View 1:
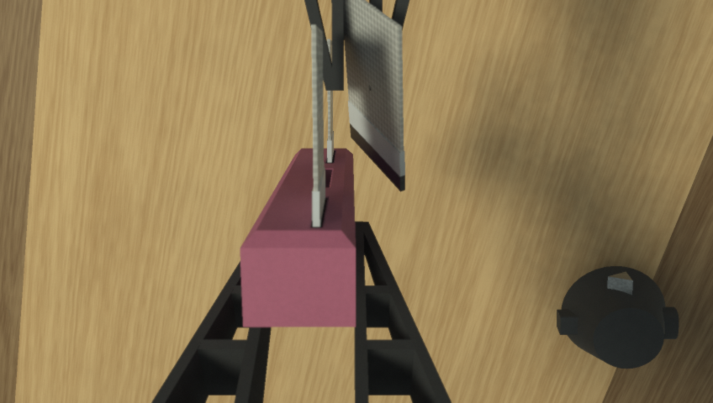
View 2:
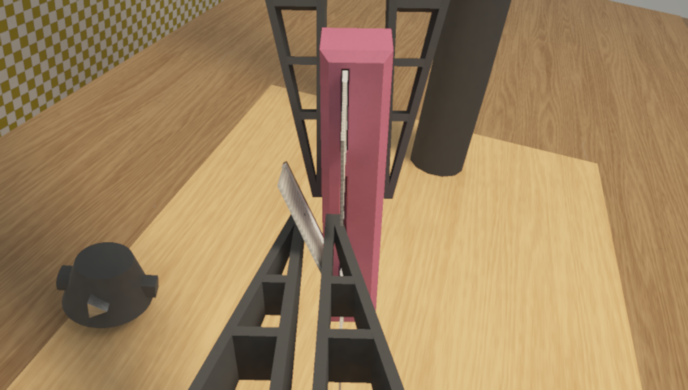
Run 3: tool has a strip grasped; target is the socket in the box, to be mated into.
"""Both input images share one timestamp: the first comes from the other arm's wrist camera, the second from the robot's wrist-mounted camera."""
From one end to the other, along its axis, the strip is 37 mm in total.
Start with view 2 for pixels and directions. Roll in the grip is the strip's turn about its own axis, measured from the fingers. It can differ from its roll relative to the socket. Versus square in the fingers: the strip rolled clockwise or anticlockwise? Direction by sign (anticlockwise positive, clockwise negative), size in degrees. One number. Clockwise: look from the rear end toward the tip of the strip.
26

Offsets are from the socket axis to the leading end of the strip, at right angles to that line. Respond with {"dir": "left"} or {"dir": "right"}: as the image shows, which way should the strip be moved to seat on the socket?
{"dir": "right"}

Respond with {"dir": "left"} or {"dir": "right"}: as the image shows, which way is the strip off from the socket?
{"dir": "left"}

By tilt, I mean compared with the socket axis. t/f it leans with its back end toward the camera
true

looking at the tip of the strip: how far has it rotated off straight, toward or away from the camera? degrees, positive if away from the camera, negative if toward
+27°

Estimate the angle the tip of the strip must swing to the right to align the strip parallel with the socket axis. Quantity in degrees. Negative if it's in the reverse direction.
2

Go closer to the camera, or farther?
Farther.

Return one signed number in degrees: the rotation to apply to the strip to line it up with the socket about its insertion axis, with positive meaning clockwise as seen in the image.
25

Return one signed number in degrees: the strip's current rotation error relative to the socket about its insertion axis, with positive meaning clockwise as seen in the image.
-25
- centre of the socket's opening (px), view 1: (326, 177)
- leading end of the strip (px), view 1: (376, 162)
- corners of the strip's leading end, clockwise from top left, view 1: (350, 137), (355, 135), (405, 190), (400, 191)
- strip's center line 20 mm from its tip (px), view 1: (372, 82)
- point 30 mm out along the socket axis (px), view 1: (325, 47)
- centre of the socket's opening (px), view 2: (343, 210)
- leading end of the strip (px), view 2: (303, 199)
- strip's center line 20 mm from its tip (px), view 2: (302, 215)
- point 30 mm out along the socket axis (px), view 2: (341, 282)
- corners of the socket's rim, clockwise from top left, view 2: (340, 176), (347, 176), (346, 240), (339, 240)
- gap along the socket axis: 4.9 mm
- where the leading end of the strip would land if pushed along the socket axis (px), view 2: (304, 188)
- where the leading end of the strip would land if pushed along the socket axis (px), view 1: (376, 183)

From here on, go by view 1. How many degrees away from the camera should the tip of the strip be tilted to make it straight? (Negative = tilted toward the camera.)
-27°

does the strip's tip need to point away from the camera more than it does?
no
